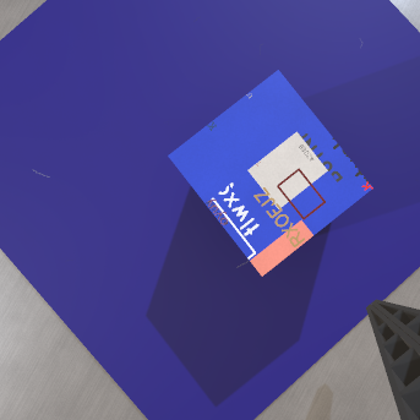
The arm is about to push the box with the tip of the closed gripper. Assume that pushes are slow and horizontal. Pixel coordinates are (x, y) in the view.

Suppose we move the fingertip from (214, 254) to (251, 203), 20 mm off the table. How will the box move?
It slides along with almost no turn.
